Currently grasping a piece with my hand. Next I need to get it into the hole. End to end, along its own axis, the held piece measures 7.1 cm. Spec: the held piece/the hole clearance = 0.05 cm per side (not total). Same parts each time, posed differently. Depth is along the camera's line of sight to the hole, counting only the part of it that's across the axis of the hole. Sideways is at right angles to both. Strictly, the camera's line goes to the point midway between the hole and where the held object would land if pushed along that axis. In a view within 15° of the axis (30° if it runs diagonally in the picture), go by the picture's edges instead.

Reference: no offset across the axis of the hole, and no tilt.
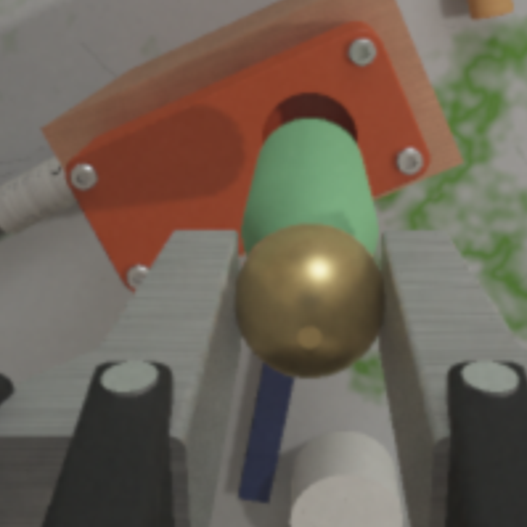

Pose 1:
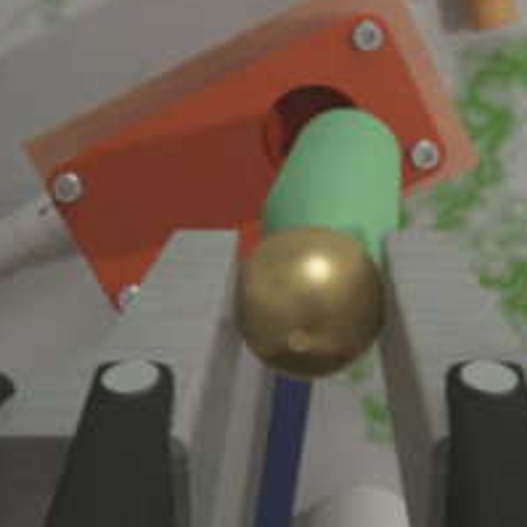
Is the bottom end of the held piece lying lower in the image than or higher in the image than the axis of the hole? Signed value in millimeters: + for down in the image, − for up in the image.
+3

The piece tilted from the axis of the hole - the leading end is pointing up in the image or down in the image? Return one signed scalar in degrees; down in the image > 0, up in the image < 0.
-8

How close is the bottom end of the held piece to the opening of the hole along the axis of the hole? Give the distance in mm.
Unclear when looking along the axis: about 1 to 19 mm. A side view would help.

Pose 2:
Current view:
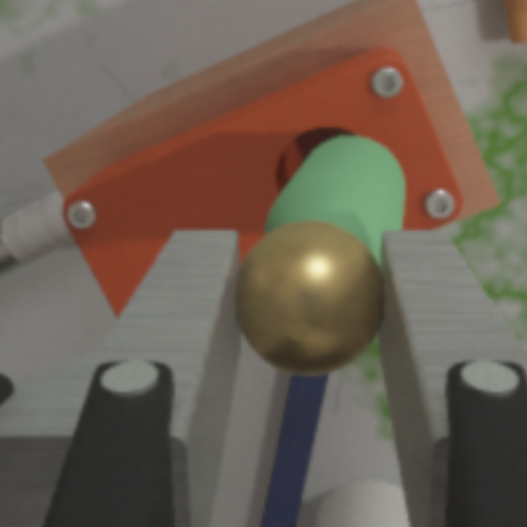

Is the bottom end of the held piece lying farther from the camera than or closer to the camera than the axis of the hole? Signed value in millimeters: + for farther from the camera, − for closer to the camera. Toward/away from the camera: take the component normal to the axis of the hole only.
0

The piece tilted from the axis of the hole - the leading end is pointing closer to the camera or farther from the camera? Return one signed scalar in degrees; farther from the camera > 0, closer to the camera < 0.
+2

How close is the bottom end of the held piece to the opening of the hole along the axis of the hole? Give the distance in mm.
8 mm

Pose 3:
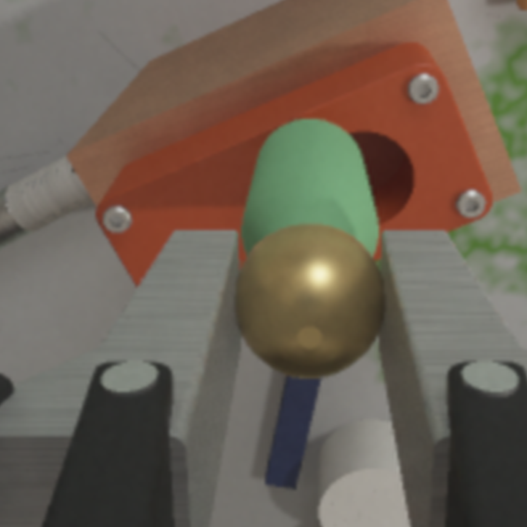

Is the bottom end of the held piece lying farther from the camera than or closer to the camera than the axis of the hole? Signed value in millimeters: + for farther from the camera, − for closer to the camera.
-7

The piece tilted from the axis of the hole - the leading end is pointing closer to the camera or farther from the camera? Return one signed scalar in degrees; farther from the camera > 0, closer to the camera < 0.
+5

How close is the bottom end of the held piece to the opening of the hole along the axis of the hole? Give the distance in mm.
9 mm

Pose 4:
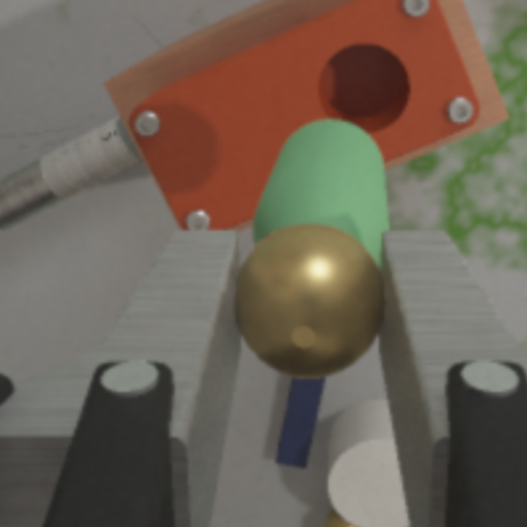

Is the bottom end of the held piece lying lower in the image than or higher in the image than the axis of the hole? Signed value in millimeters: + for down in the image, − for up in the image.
+11

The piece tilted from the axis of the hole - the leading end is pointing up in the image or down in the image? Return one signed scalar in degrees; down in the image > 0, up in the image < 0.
0

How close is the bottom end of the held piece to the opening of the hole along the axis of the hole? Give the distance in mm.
Unclear when looking along the axis: about 24 to 45 mm. A side view would help.

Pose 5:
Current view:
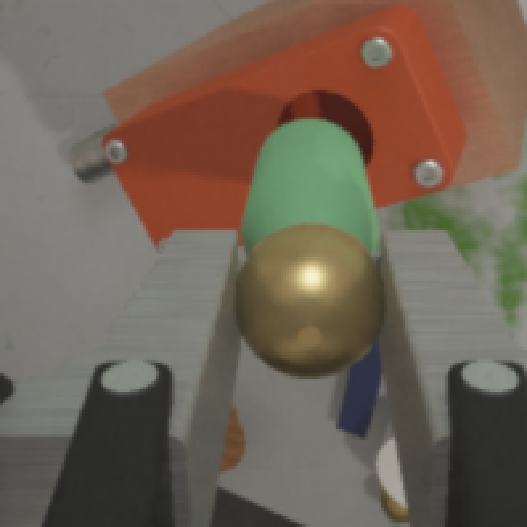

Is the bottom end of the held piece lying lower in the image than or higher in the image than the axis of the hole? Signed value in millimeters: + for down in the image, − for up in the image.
0

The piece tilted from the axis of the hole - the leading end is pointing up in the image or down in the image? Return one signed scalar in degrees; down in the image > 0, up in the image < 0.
+9

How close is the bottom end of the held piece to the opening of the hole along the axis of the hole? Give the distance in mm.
17 mm

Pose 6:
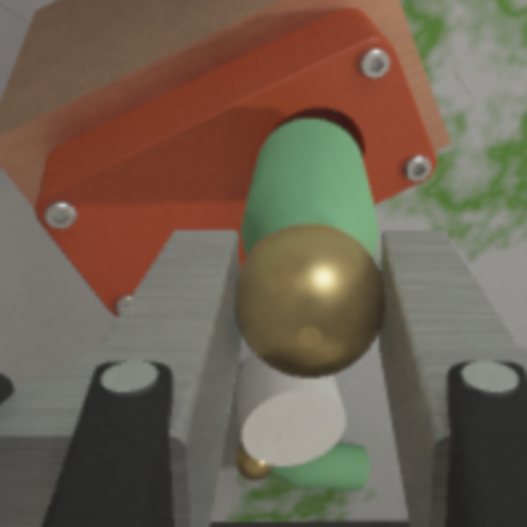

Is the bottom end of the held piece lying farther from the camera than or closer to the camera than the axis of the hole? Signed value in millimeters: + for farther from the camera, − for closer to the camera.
-3

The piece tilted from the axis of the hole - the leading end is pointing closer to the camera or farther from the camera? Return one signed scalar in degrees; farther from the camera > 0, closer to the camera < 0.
+17

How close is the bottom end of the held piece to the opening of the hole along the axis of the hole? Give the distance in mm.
10 mm

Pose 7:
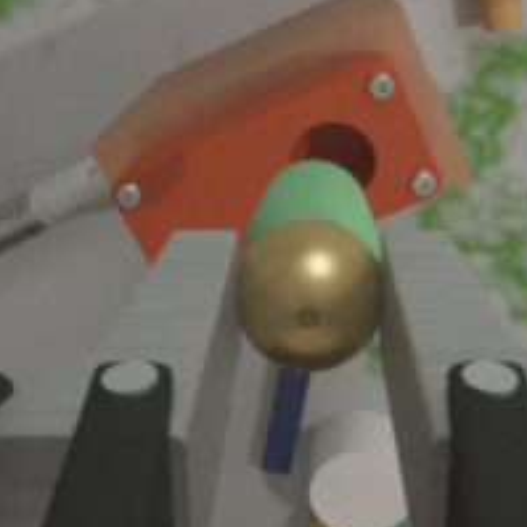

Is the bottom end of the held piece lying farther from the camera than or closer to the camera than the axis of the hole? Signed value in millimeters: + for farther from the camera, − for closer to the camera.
-4

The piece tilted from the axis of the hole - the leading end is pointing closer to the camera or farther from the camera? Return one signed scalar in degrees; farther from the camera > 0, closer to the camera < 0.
+12

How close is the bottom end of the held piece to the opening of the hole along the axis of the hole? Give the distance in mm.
44 mm
